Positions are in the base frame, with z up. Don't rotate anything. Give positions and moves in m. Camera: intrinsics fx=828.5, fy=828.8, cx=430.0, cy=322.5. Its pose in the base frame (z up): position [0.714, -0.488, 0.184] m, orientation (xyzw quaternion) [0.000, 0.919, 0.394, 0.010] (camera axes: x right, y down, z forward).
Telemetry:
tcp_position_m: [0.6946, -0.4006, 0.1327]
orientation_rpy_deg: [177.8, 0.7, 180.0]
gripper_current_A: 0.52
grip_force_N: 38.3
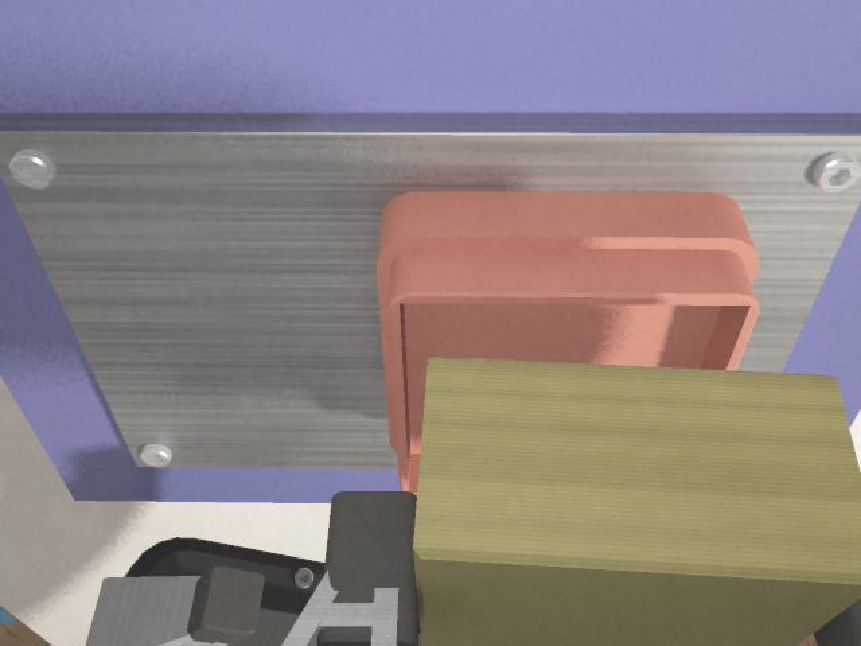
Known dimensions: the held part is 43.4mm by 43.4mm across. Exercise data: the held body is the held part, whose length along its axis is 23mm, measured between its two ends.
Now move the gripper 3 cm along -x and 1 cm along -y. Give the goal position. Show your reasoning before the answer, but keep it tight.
Now at [0.6946, -0.4006, 0.1327]
Move by [-0.0300, -0.0100, 0.0000]
x: 0.6946 - 0.0300 = 0.6646
y: -0.4006 - 0.0100 = -0.4106
z: 0.1327 + 0.0000 = 0.1327
Answer: [0.6646, -0.4106, 0.1327]
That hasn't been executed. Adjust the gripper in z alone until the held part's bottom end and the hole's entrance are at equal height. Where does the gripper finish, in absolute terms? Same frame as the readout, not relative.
[0.6946, -0.4006, 0.1204]
